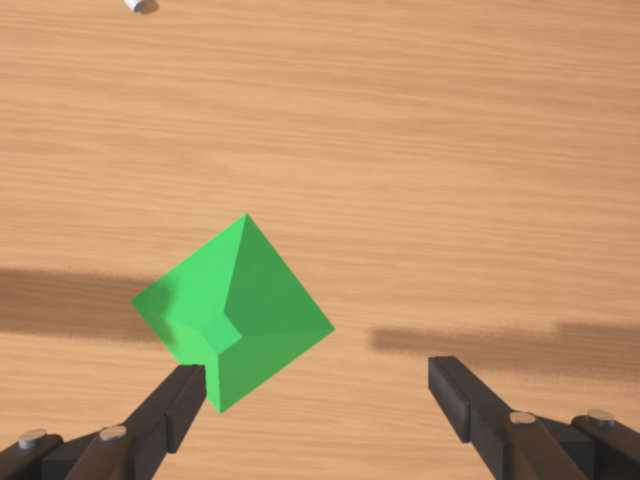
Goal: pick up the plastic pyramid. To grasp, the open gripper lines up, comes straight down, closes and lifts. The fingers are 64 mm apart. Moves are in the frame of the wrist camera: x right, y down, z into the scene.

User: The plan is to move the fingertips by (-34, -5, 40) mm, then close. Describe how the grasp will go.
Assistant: It slips out of the fingers as they lift.
